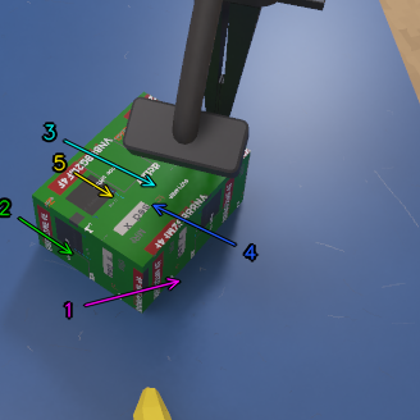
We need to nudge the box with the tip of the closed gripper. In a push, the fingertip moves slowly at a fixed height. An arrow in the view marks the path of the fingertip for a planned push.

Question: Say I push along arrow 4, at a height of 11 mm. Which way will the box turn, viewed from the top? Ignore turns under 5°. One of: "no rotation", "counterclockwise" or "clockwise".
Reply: counterclockwise
